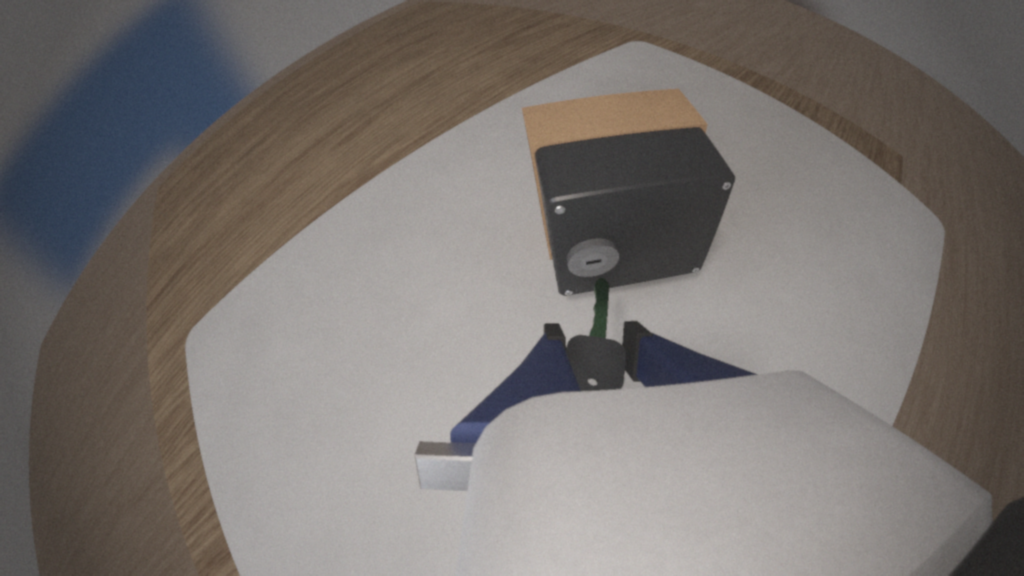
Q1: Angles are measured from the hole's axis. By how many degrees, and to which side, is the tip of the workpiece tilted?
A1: 14° to the right
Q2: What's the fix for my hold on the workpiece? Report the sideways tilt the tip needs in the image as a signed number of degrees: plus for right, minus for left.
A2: -14°
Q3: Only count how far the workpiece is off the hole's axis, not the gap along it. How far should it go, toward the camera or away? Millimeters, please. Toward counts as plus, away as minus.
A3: -3.2 mm
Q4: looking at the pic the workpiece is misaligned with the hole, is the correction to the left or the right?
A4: to the left
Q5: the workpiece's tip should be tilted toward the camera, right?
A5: yes
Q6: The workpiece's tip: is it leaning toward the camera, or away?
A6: away
